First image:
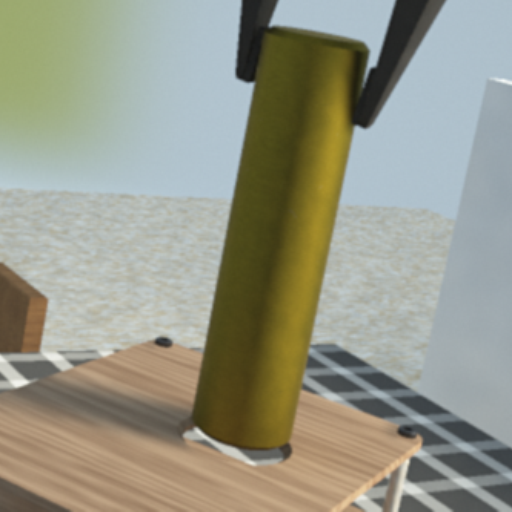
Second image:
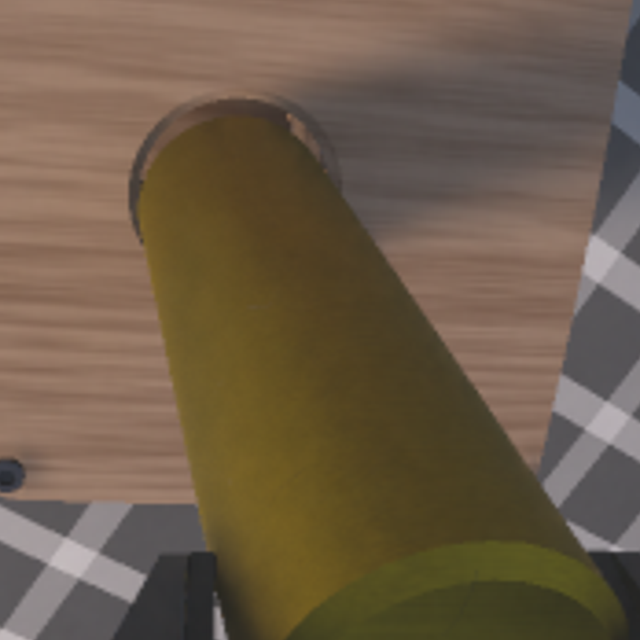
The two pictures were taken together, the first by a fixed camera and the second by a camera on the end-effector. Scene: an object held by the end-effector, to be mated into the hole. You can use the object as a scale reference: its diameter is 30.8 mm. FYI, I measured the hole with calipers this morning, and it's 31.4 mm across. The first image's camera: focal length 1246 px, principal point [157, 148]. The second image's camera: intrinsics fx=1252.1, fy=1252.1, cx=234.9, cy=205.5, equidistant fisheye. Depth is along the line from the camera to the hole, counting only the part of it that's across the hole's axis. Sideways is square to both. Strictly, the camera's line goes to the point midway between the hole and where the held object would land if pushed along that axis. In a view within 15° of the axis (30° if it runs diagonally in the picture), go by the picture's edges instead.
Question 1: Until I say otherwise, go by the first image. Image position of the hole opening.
[234, 438]

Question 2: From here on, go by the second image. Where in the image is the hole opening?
[235, 193]

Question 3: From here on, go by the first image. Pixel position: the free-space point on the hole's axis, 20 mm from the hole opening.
[246, 377]

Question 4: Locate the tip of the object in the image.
[240, 431]

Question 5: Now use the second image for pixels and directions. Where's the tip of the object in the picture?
[232, 204]

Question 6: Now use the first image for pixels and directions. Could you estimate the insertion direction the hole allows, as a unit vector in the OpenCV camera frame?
[-0.17, 0.97, 0.17]

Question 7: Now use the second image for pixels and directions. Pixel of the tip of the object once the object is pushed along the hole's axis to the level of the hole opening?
[230, 199]

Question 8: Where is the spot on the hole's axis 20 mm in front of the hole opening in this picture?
[254, 235]

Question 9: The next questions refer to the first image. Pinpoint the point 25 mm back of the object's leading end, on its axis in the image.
[255, 353]

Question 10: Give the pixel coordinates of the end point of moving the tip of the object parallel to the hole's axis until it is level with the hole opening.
[238, 438]
